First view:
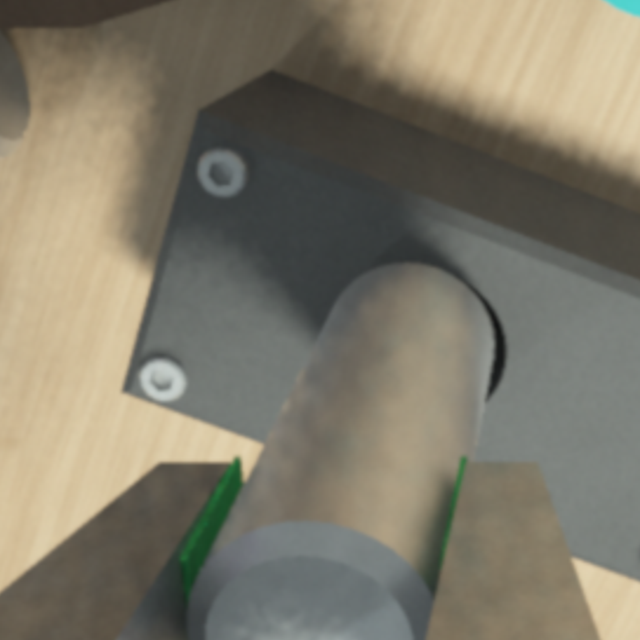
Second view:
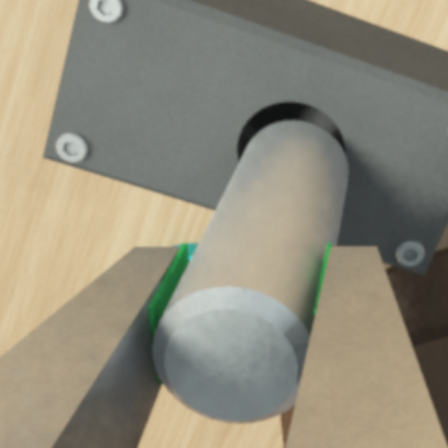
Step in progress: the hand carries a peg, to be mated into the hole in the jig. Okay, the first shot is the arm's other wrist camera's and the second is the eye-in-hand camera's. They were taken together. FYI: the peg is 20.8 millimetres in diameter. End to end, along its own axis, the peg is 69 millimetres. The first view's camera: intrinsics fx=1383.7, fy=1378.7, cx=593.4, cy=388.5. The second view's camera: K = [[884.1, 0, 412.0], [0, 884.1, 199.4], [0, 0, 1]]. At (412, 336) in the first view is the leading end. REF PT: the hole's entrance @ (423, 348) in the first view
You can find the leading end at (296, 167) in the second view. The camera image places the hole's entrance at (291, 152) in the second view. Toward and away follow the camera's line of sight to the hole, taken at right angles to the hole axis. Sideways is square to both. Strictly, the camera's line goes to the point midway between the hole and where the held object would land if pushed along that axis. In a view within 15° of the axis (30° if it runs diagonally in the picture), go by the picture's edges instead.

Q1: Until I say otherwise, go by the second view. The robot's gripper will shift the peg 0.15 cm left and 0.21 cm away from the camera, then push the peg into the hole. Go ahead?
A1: No. That move goes the wrong way. Swing the peg's back end 3° right, pivoting on its leading end. Move the peg 0.15 cm left and 0.21 cm toward the camera. Then slide it straight in.
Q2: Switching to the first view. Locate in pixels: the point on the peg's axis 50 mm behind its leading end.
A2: (347, 531)
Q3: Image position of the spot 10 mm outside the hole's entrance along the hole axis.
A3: (409, 376)
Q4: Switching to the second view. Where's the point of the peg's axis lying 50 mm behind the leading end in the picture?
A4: (255, 293)
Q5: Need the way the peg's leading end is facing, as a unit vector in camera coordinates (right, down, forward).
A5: [0.00, -0.40, 0.92]
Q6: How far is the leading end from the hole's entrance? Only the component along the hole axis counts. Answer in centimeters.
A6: 0.20 cm
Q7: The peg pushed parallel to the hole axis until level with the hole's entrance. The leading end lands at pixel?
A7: (297, 163)
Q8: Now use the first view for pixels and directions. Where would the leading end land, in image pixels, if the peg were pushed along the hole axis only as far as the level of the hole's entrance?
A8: (415, 331)
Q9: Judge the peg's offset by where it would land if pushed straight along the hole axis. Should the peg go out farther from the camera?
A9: Yes
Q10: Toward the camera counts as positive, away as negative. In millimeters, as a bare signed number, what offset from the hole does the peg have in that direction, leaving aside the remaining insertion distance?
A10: 1.6
